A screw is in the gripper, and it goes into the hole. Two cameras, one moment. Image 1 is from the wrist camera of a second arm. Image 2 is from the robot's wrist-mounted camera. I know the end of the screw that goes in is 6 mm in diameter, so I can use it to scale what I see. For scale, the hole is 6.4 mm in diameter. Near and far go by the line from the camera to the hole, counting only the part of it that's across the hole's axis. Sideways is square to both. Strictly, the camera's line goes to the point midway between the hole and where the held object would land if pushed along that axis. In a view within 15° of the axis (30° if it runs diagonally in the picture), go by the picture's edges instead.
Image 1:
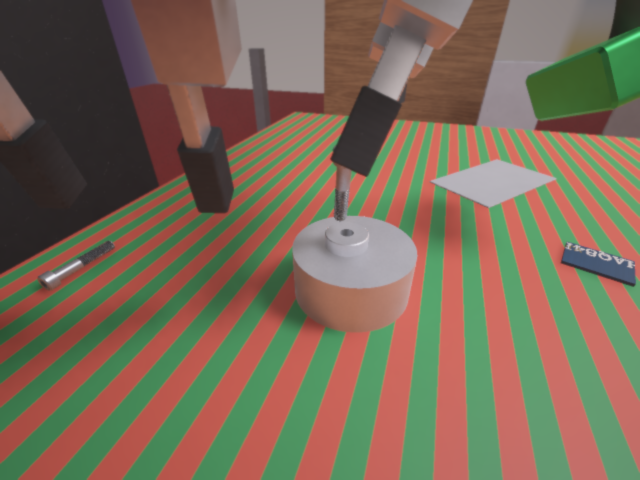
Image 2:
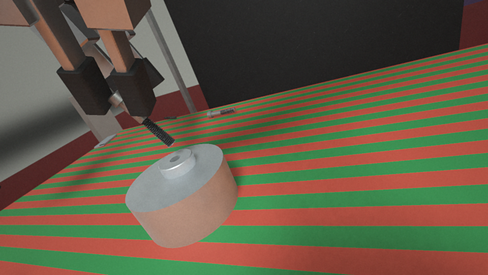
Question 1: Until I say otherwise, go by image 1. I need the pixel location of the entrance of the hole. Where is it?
(346, 232)
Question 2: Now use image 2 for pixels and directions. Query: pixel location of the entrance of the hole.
(175, 158)
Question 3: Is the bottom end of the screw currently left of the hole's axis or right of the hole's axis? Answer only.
right
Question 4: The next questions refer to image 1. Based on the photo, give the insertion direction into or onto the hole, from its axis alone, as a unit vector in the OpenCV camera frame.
[0.00, 0.83, 0.56]
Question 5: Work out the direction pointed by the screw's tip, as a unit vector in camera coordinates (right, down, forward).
[0.00, 0.56, 0.83]
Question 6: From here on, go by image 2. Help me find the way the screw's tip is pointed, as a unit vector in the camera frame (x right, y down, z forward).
[0.64, 0.67, 0.36]
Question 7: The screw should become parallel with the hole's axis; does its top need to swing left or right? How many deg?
19.7 degrees right
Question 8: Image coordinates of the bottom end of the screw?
(172, 143)
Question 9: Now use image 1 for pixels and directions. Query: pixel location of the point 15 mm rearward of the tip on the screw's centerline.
(342, 193)
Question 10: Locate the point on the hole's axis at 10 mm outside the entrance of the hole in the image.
(347, 213)
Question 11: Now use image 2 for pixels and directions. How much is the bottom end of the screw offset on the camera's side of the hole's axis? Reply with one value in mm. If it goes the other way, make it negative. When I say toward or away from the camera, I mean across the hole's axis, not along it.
-3
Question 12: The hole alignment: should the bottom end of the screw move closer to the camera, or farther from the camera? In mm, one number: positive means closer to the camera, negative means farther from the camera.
+3
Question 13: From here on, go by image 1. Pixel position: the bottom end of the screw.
(340, 216)
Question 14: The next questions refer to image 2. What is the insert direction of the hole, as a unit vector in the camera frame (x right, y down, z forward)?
[0.32, 0.85, 0.42]
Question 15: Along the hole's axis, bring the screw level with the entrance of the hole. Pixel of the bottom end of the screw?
(178, 155)
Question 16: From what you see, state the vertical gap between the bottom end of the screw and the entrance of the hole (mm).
8
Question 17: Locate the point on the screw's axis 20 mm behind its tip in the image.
(143, 119)
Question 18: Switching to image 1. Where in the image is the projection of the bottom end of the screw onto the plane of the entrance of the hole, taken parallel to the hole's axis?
(339, 231)
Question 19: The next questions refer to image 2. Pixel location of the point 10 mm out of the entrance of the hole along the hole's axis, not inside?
(166, 144)
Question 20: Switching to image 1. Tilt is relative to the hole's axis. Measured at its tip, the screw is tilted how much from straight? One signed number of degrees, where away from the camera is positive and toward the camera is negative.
+21.6°
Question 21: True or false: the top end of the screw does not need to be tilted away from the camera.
False
